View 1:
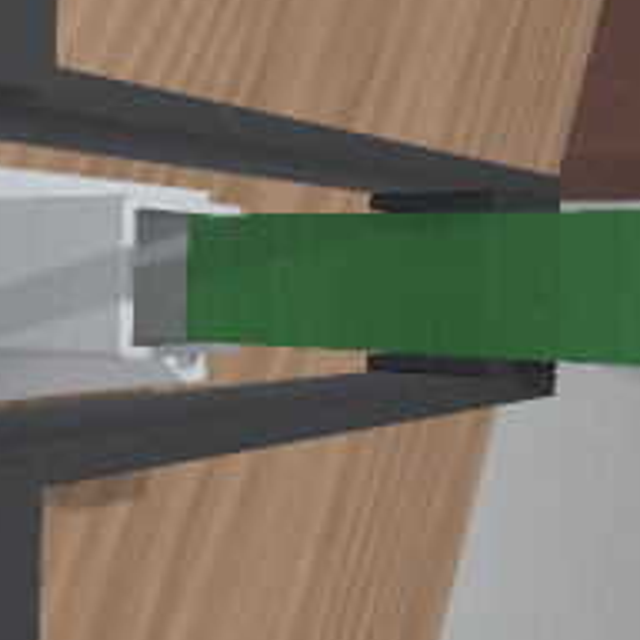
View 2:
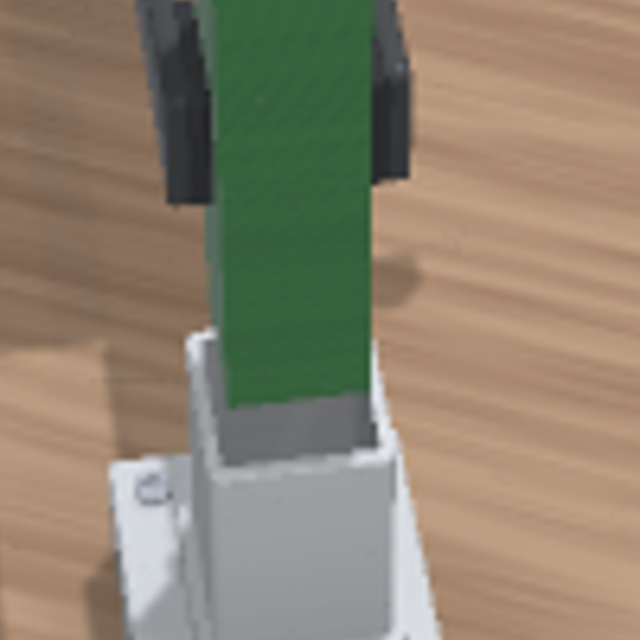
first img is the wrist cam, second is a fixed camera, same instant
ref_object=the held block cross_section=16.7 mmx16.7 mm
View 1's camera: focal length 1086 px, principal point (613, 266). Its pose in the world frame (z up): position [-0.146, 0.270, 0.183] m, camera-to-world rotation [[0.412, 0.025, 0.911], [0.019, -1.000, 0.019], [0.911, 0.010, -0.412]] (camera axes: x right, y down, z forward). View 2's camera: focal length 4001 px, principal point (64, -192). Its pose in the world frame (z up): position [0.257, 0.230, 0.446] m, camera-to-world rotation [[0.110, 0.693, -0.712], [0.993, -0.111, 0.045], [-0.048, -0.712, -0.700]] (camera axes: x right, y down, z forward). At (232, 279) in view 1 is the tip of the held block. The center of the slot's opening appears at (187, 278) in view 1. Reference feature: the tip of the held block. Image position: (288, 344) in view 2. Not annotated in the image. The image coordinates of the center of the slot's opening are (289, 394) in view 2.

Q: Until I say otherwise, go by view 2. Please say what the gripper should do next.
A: It's lined up and straight, so guide it straight in.
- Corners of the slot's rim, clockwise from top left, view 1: (135, 207), (237, 216), (234, 342), (132, 347)
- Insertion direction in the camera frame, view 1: [-0.91, -0.01, 0.41]
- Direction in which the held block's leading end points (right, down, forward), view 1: [-0.91, -0.01, 0.41]
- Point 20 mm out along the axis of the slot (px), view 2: (288, 288)
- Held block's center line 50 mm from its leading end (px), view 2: (283, 57)
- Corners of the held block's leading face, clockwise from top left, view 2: (207, 296), (347, 280), (370, 392), (227, 409)
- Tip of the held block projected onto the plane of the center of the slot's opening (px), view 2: (289, 390)
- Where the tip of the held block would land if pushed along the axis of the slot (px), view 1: (184, 278)
